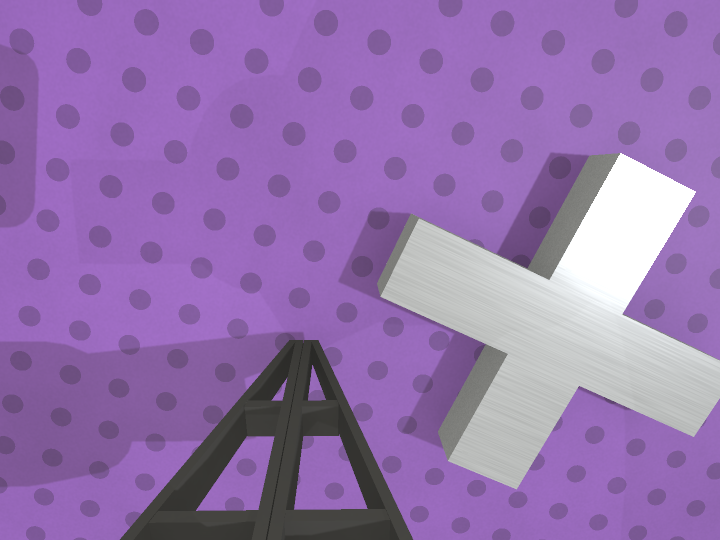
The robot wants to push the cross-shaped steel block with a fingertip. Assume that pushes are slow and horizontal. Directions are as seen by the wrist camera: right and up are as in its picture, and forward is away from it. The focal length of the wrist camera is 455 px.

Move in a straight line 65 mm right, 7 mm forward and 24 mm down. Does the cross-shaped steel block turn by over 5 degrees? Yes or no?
Yes

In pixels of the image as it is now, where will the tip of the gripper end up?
(555, 436)

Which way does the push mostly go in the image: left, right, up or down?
right

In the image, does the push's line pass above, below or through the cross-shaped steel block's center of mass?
Below it
